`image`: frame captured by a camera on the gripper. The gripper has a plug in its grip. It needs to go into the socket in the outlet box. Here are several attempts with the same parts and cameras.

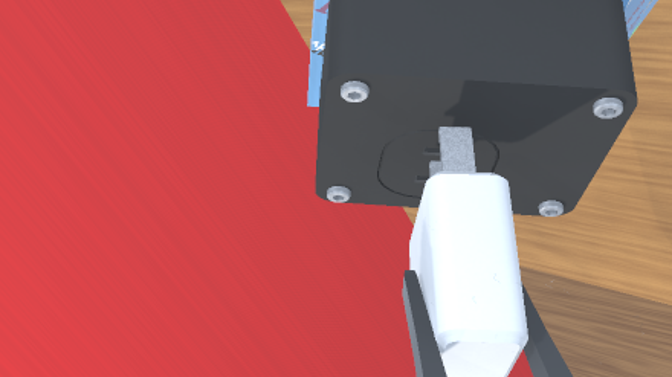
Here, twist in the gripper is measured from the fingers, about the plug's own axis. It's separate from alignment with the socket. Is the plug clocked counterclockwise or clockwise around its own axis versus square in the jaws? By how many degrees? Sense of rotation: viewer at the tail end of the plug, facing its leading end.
0°
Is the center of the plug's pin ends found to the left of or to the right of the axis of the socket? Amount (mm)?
Right, 3 mm
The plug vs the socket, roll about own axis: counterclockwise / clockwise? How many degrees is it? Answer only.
0°
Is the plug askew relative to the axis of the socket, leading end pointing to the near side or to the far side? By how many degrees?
Far side, 4°
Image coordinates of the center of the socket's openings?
[436, 166]
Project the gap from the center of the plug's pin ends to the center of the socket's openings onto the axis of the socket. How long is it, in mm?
3 mm

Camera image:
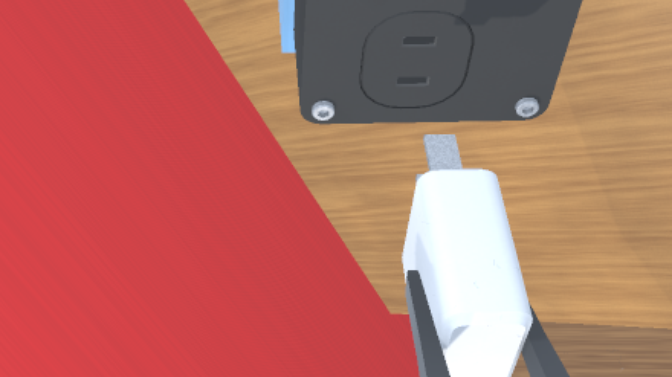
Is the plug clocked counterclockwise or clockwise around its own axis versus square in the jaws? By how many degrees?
0°
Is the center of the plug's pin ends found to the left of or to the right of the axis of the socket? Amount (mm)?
0 mm
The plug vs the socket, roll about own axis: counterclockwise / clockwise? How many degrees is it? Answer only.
0°
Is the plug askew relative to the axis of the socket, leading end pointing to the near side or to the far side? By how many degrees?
0°
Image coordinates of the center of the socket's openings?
[415, 62]
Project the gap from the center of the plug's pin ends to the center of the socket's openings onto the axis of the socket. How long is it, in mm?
28 mm

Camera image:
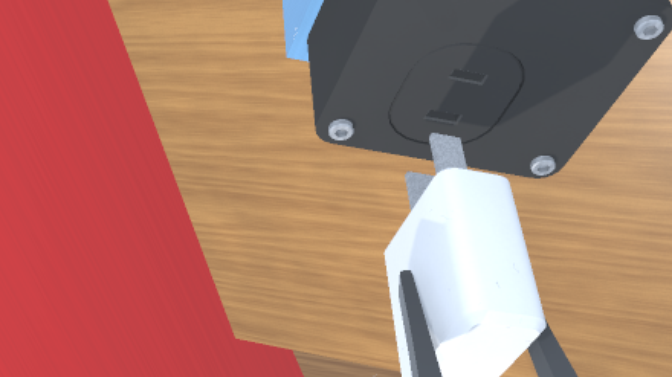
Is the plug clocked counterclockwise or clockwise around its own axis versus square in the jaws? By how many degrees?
Clockwise, 16°
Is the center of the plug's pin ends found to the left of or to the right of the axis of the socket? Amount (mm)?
Left, 7 mm
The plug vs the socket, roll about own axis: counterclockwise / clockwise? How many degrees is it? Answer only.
0°
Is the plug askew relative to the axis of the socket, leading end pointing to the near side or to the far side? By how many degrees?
0°
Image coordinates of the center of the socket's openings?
[455, 97]
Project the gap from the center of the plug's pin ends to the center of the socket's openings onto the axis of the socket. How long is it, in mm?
11 mm

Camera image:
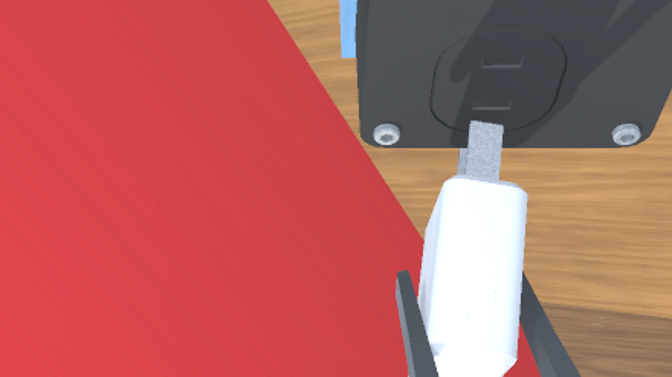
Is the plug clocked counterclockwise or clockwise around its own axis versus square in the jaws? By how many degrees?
Counterclockwise, 2°
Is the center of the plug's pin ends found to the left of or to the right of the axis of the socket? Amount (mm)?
Left, 5 mm
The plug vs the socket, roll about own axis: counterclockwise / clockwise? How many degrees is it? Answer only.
Clockwise, 2°
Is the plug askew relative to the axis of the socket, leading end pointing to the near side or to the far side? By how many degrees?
Near side, 9°
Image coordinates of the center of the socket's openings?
[496, 84]
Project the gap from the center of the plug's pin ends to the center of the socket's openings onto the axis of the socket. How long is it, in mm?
4 mm

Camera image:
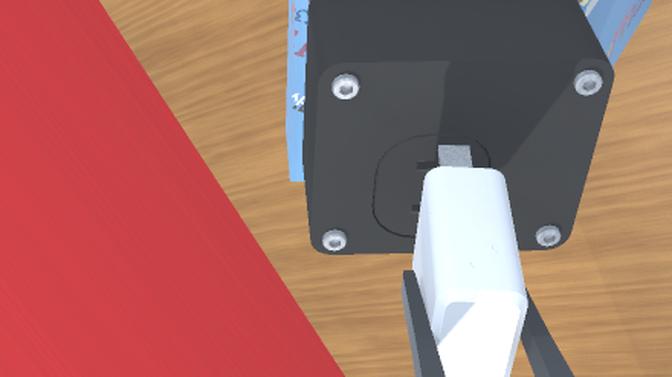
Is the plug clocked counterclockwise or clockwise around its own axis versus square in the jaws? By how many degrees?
0°
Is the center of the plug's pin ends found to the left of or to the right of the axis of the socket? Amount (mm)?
Right, 5 mm
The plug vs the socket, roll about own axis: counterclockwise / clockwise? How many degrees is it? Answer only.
0°
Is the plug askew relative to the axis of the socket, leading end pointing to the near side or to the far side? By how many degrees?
Far side, 2°
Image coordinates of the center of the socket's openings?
[430, 187]
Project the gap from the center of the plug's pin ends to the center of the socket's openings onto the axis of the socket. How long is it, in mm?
3 mm

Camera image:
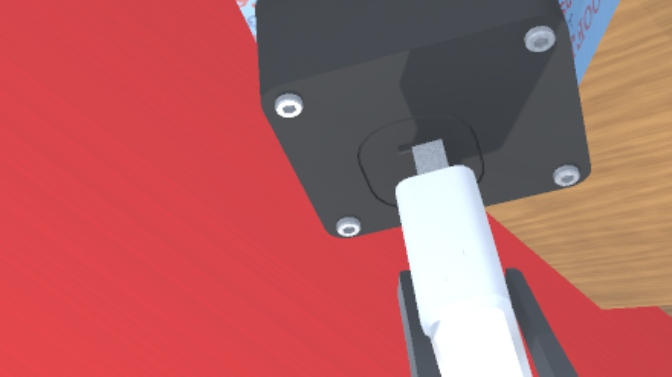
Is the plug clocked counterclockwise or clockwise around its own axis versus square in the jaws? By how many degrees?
Counterclockwise, 20°
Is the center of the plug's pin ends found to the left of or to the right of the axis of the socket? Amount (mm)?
Right, 2 mm
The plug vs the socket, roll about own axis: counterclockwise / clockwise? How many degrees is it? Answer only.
0°
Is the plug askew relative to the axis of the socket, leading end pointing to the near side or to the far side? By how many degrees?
Far side, 6°
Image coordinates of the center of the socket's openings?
[421, 163]
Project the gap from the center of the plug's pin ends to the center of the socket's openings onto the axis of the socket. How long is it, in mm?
1 mm

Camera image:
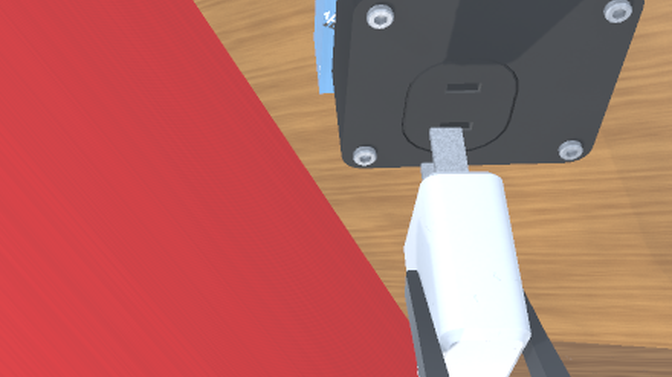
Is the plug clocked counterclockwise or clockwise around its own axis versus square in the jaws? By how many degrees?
0°
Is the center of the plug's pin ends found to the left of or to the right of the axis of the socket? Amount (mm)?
Left, 6 mm
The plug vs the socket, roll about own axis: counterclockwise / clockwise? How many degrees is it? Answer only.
Clockwise, 1°
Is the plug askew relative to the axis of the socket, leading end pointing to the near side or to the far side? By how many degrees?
Near side, 6°
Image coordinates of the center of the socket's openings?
[459, 107]
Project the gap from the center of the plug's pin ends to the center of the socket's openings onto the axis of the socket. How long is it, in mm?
19 mm

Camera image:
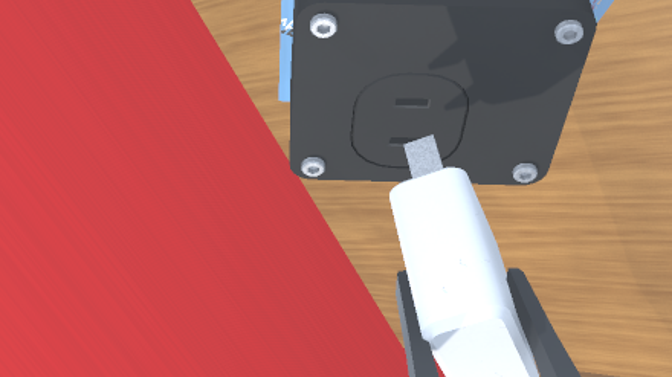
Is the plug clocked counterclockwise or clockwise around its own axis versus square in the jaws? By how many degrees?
Counterclockwise, 23°
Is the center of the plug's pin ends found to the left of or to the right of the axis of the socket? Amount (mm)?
Right, 3 mm
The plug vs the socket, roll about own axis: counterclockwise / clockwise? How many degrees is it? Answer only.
Counterclockwise, 23°
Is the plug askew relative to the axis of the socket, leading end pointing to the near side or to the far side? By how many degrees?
0°
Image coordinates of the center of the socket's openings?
[408, 123]
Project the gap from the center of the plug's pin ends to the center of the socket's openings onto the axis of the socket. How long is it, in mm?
13 mm
